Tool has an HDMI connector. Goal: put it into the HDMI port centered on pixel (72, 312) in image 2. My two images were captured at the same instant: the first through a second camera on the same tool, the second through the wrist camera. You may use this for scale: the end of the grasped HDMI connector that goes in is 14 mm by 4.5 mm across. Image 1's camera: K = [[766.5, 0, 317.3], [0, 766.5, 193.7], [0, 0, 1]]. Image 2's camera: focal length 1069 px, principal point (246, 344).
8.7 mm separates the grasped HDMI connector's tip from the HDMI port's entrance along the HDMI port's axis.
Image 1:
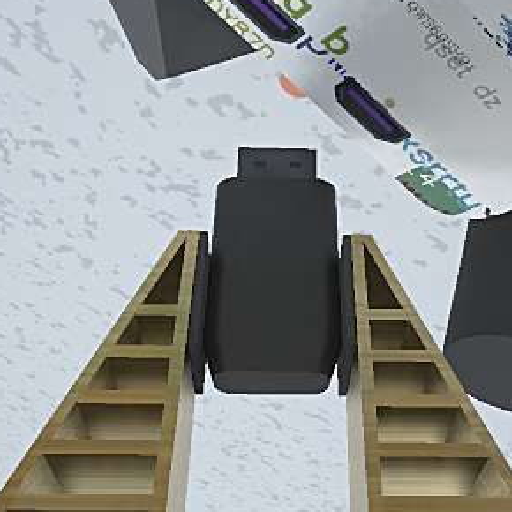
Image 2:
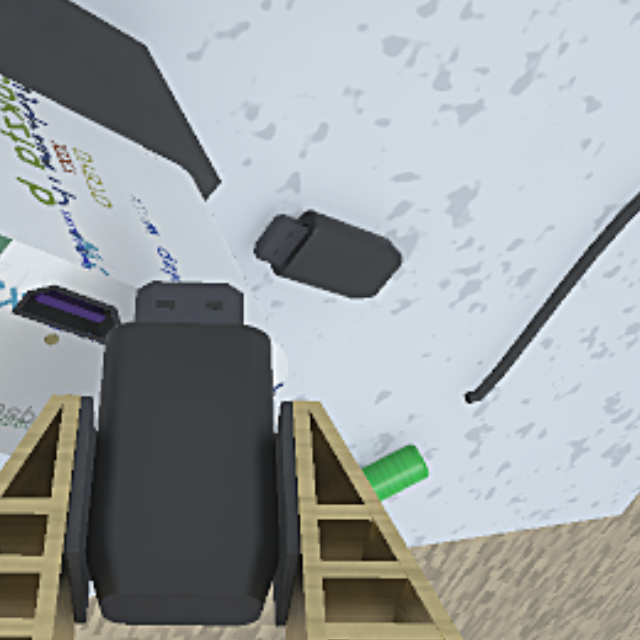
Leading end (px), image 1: (277, 155)
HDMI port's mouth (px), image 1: (369, 113)
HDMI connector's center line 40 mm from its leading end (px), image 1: (272, 350)
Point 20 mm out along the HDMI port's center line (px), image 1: (335, 196)
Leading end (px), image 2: (190, 292)
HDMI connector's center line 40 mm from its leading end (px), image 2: (182, 564)
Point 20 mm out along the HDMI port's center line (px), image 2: (111, 419)
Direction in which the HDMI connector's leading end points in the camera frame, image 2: [-0.01, -0.76, 0.65]
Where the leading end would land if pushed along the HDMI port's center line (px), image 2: (169, 250)
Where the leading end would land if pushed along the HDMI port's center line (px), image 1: (293, 122)
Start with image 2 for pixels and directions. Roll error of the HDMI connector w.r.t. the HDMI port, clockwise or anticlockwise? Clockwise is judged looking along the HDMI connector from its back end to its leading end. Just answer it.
Anticlockwise
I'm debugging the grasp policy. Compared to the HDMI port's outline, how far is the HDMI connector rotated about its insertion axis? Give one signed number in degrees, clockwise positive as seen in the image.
-39°
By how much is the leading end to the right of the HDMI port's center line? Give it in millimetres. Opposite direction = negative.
16
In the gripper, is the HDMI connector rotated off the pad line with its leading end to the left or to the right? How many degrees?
0°
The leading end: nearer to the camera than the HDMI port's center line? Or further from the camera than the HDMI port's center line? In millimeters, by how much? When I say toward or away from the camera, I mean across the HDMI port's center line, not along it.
Nearer, 4 mm
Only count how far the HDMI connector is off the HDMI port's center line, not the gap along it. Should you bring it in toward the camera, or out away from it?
Out away from it
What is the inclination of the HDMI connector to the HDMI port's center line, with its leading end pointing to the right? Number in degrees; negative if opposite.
19
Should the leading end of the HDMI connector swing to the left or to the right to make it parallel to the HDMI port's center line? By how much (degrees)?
Left, 19°
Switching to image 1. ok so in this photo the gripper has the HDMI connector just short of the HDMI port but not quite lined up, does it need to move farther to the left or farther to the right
farther to the right
